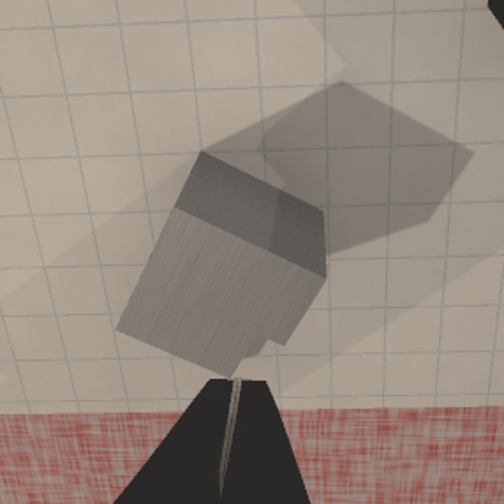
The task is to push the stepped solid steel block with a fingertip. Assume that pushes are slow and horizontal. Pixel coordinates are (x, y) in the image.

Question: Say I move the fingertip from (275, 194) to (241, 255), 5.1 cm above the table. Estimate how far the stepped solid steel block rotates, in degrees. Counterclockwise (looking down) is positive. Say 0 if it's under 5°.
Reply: 0
